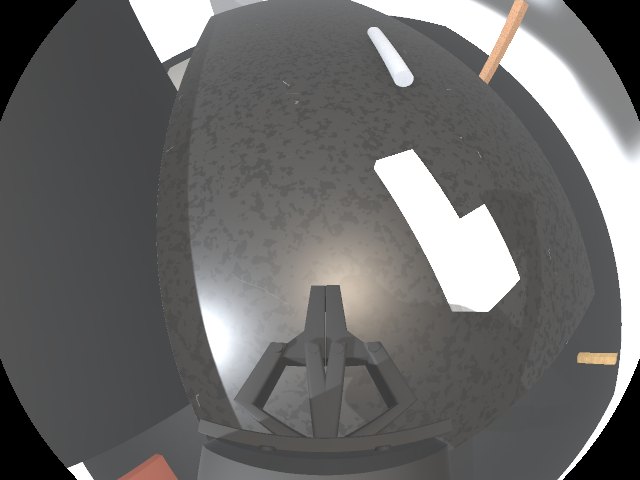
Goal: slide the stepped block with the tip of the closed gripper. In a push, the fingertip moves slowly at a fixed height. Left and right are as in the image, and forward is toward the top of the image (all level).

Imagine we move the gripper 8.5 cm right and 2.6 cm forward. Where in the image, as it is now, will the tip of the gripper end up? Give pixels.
(452, 244)

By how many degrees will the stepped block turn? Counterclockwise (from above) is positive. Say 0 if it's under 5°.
0
